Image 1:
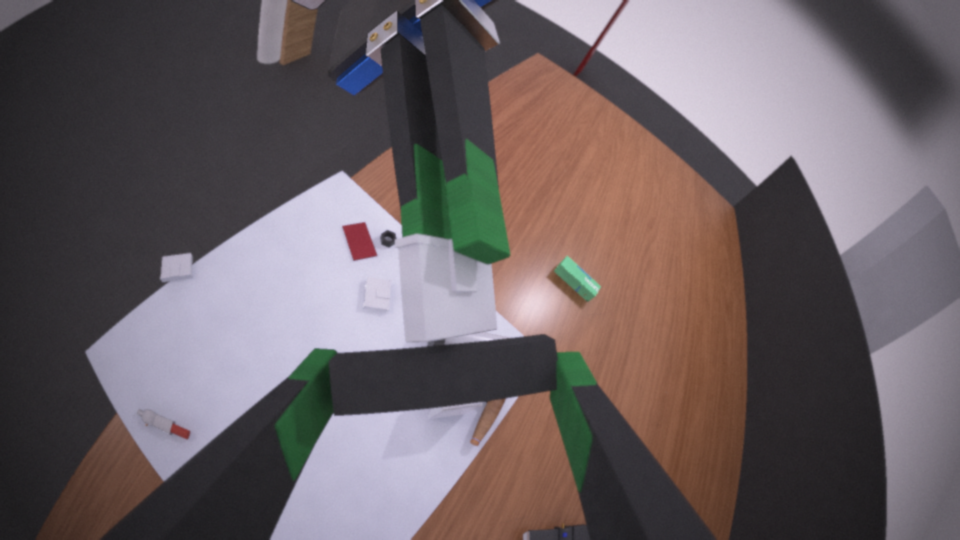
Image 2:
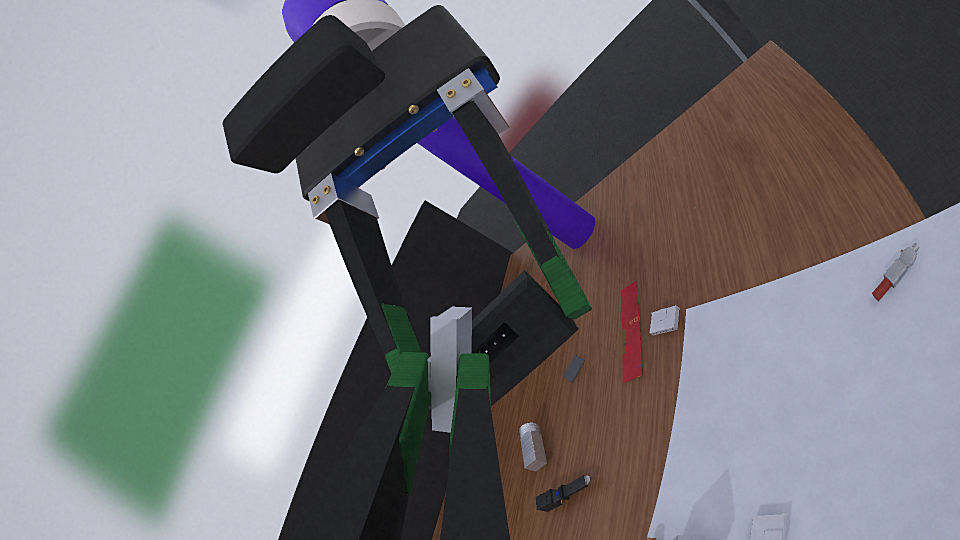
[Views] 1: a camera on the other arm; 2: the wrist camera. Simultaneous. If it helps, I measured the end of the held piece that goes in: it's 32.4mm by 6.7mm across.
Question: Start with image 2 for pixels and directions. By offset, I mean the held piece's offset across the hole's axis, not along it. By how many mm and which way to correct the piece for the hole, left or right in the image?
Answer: 5.8 mm right
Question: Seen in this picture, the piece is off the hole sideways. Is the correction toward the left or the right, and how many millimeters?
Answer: Toward the right, 5.8 mm
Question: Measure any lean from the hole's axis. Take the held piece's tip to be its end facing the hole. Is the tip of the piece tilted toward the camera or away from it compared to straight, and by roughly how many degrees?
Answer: Away from the camera, 5°
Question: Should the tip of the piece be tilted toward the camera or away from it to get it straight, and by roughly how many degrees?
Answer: Toward the camera, 5°
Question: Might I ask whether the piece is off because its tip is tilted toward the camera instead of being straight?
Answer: No
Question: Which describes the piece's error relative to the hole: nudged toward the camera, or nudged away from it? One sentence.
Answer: It's nudged toward the camera.
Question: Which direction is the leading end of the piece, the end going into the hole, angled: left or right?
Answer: right
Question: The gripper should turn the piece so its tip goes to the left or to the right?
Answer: So the tip goes to the left.
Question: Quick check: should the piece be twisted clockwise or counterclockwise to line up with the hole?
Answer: clockwise
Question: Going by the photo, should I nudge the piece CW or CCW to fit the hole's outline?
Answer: Nudge it 44° CW.
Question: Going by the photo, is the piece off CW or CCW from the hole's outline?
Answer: It's off 44° CCW.
